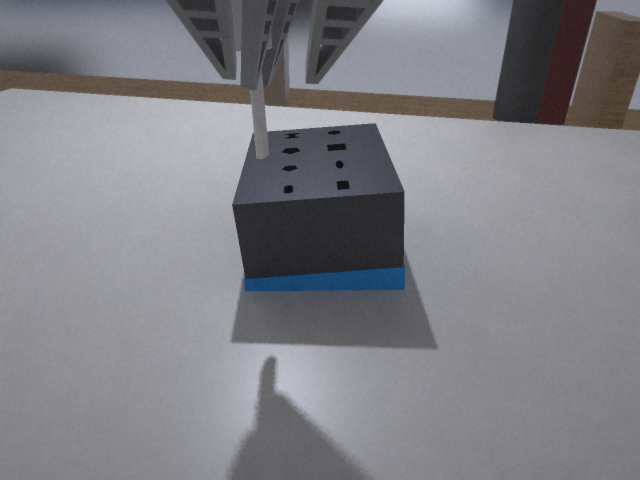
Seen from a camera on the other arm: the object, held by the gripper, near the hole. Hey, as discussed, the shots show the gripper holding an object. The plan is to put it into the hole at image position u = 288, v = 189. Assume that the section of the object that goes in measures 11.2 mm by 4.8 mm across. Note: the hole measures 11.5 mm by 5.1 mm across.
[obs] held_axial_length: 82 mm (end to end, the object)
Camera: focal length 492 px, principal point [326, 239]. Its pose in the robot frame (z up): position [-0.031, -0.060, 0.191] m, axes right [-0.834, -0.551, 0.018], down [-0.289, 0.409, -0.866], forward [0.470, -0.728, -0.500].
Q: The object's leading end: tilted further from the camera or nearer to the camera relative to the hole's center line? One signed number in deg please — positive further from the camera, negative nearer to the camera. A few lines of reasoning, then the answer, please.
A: Leading end at [262, 156]
30 mm back along its center line: [257, 102]
If it were straight, that would be at [255, 103]
The difference has a component of 1.7 px further from the camera
At about 0.47 px/mm, that's 1.7 / 0.47 = 3.6 mm
Its rear end leans asin(3.6 / 30) = 7° that way, so its leading end points nearer to the camera
Answer: -7
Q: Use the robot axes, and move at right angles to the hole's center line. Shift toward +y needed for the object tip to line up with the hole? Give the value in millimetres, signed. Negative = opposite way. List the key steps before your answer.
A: Move to the right ≈ 12.6 mm, along [-0.75, -0.66, 0.08]
Move further from the camera ≈ 8.2 mm, along [0.66, -0.75, -0.01]
y: 12.6 × -0.66 + 8.2 × -0.75 = -14.5 mm
Answer: -14.5
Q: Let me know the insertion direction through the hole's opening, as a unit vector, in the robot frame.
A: [-0.07, -0.05, -1.00]
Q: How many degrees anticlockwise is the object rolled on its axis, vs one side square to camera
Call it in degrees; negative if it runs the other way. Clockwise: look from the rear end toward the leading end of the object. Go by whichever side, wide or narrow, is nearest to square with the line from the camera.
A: -22
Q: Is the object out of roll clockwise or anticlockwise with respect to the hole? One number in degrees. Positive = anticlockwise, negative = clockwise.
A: -16
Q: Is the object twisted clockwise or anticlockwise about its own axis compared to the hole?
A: Clockwise
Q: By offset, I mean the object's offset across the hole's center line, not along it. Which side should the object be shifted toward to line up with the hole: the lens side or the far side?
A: the far side
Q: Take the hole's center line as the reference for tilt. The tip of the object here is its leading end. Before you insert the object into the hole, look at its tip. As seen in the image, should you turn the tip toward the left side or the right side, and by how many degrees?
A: The right side, 3 degrees
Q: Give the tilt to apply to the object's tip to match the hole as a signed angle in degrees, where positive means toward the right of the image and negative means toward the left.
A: +3°
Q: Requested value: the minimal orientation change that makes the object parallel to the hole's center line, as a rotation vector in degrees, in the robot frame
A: [-7, -3, 1]
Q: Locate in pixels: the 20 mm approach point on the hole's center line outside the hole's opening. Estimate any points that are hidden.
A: [284, 158]
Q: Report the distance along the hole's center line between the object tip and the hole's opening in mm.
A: 25.5 mm
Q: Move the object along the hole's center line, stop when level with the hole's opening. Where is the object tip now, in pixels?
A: [268, 197]
